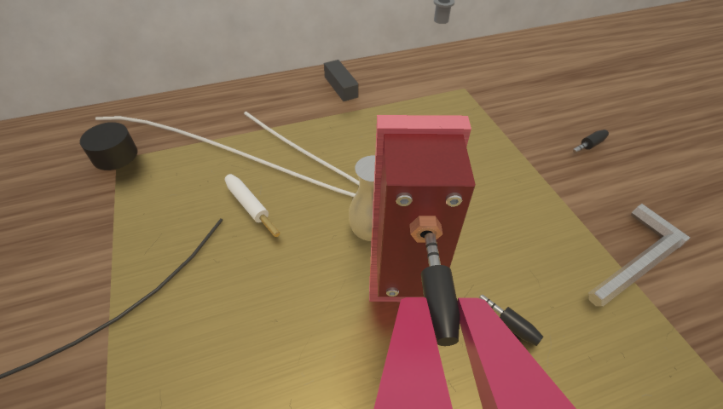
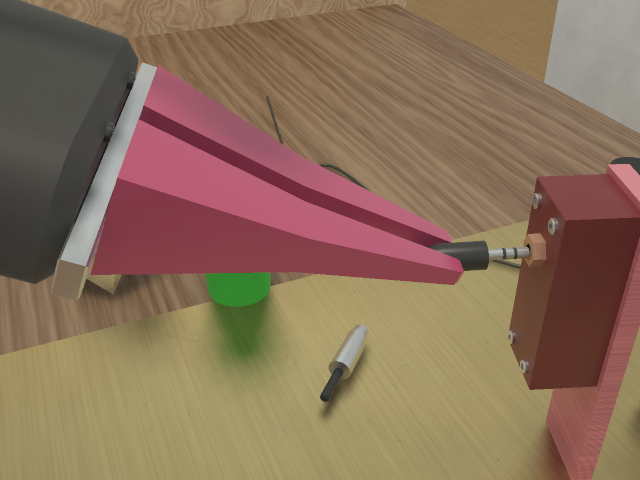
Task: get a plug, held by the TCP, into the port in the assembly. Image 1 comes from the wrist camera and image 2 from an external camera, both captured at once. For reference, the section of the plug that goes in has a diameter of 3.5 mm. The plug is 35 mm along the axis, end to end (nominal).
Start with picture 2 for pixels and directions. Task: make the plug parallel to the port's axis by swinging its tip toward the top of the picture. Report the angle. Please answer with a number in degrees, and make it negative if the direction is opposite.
-1

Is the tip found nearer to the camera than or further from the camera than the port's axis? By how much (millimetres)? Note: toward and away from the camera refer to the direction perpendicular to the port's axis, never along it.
0.8 mm nearer

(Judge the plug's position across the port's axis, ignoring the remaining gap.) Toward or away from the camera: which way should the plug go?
Away from the camera

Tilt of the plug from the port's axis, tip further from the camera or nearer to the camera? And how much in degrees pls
1° further
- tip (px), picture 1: [429, 234]
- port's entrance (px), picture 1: [426, 234]
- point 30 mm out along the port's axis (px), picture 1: [437, 323]
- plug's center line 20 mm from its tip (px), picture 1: [439, 291]
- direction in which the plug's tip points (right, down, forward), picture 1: [-0.03, -0.76, 0.65]
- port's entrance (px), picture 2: [528, 250]
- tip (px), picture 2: [528, 252]
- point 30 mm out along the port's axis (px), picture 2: [432, 254]
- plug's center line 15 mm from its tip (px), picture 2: [481, 255]
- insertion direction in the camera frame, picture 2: [1.00, -0.04, 0.05]
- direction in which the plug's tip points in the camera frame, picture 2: [1.00, -0.06, 0.07]
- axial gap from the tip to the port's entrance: 0.2 mm
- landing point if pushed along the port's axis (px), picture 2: [529, 252]
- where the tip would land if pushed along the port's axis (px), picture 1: [429, 234]

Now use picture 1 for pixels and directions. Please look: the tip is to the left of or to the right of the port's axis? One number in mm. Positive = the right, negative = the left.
1.0

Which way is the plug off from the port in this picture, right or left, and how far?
Right, 1.0 mm
